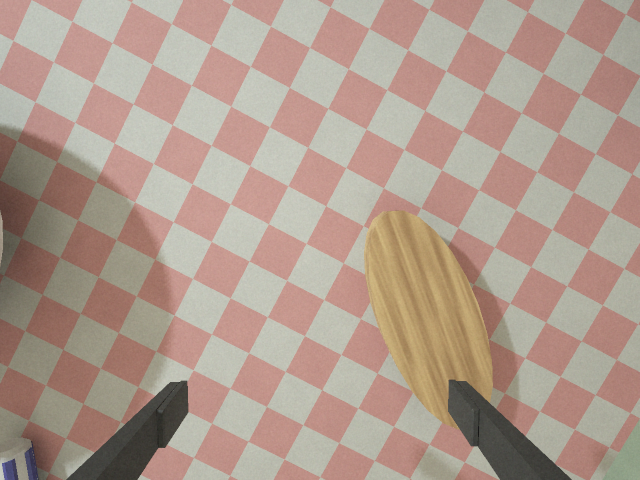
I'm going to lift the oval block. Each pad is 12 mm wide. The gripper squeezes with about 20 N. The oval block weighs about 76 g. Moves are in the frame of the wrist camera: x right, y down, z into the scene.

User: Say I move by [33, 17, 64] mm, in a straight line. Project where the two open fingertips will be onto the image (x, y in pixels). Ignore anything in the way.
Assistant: [293, 376] and [467, 375]

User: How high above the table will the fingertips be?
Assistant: 32 mm

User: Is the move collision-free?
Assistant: Yes

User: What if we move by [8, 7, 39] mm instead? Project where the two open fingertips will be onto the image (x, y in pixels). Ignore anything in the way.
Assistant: [235, 374] and [434, 374]

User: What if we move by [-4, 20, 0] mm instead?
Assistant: [177, 452] and [436, 451]
